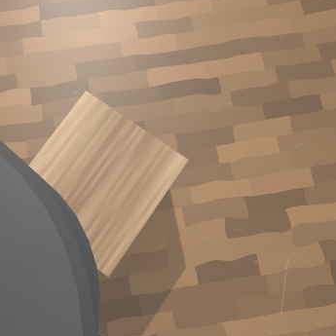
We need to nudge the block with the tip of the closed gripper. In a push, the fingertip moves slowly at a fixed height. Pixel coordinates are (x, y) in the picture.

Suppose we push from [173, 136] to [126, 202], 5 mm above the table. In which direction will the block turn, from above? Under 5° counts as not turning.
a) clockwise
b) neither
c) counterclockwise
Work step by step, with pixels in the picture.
In the picture, it goes mostly down.
The center of mass is at [98, 187]. Projected to the push's height, it's at [99, 193].
The push's line passes right of the center of mass.
Pushing down, right of the center of mass, turns it clockwise.
Answer: a
